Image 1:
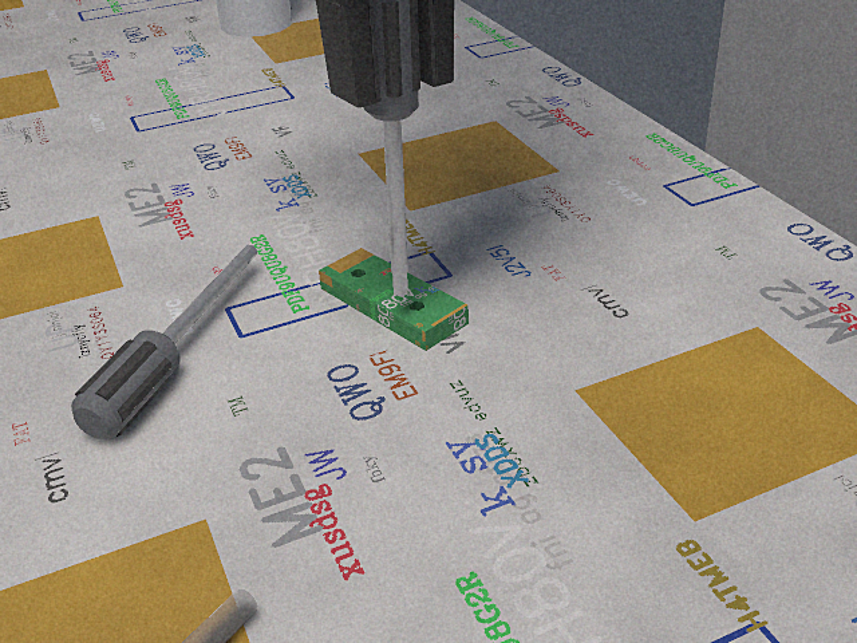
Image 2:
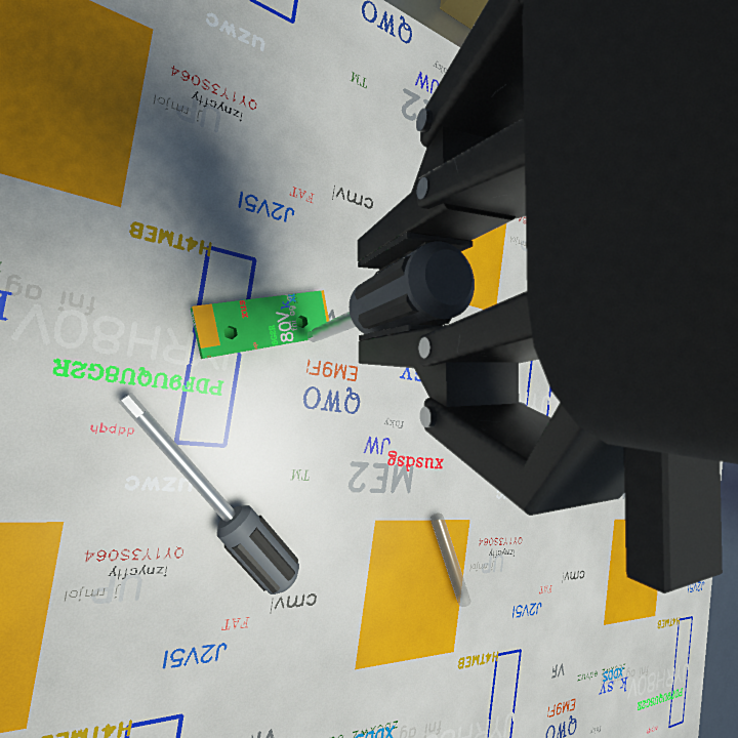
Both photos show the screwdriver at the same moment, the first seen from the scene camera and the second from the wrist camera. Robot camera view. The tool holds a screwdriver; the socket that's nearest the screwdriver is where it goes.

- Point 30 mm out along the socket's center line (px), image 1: (412, 243)
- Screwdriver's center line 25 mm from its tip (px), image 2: (328, 329)
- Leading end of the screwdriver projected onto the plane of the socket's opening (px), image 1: (402, 315)
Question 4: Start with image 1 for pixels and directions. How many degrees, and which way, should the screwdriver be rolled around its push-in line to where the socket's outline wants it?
11° counterclockwise.
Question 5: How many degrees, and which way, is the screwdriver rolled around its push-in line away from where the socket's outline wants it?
11° clockwise.
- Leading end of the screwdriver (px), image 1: (400, 293)
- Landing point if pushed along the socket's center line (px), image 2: (305, 337)
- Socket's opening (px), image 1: (416, 305)
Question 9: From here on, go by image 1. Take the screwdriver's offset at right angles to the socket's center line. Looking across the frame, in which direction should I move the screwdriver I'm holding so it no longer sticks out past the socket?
To the right.
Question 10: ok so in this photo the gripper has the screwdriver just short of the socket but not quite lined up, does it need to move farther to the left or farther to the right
farther to the right
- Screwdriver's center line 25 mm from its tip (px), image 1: (397, 237)
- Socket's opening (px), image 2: (302, 321)
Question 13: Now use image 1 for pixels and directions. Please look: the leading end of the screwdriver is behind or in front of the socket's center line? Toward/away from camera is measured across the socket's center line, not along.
In front
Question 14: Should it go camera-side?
No.
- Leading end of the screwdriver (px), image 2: (312, 336)
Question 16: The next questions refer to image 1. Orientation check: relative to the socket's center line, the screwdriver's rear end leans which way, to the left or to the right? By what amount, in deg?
1° right
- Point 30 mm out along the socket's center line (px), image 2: (322, 315)
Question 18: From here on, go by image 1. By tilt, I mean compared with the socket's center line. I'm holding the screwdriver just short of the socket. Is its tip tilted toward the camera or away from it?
Toward the camera.
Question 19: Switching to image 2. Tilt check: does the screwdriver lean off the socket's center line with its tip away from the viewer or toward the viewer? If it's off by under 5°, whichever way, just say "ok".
ok
